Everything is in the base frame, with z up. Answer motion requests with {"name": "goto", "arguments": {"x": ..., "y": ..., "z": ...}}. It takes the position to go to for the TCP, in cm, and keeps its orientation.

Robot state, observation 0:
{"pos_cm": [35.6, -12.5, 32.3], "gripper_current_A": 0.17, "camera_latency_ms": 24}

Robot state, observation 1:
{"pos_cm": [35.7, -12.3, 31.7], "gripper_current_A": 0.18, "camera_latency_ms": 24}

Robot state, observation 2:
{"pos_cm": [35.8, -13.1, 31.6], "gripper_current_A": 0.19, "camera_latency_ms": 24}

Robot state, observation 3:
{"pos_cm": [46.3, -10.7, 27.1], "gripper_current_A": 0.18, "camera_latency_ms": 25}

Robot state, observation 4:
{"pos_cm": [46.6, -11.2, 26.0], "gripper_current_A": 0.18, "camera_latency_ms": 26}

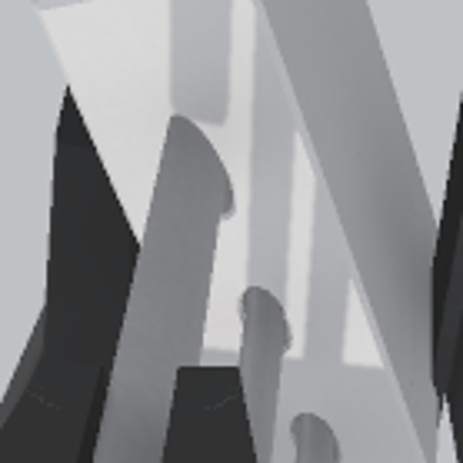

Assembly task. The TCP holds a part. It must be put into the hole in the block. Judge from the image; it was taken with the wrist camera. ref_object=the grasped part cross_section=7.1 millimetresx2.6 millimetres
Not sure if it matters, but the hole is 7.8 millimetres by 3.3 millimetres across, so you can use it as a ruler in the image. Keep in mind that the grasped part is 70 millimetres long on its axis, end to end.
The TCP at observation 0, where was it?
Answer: [35.6, -12.5, 32.3]
